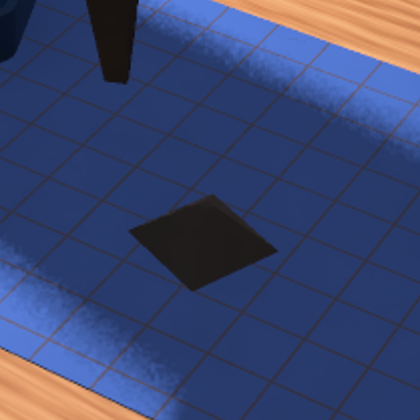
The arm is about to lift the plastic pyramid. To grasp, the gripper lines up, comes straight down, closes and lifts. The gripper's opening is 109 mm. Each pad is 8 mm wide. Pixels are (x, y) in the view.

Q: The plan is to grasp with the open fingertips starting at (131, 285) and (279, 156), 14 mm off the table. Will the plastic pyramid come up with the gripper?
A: No.
